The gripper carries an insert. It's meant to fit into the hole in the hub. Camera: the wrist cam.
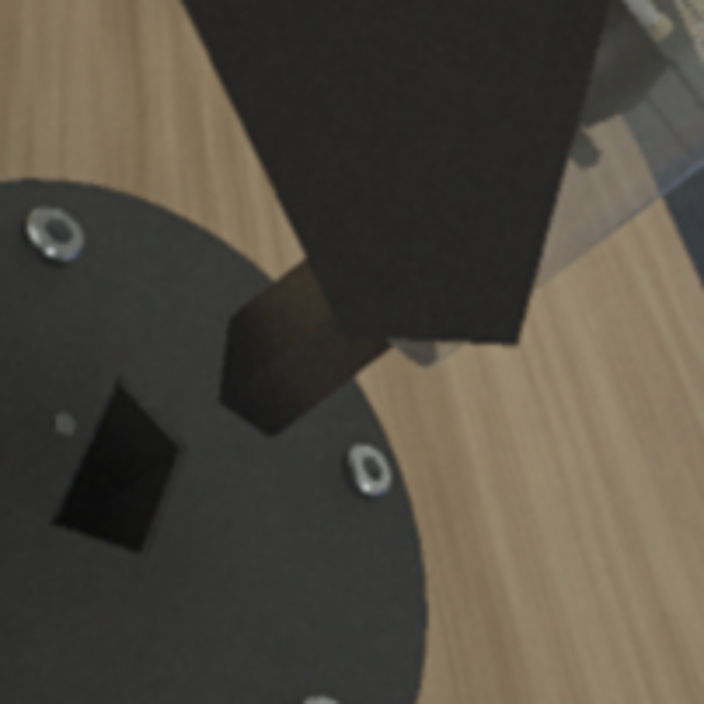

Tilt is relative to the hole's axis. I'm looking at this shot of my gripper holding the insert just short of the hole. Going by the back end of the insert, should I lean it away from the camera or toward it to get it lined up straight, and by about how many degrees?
Toward the camera, 17°
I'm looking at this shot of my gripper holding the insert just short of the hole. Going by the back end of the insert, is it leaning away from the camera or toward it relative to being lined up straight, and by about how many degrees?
Away from the camera, 17°
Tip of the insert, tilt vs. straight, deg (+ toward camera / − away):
17°
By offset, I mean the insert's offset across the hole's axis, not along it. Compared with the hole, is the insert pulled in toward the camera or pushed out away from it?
Pushed out
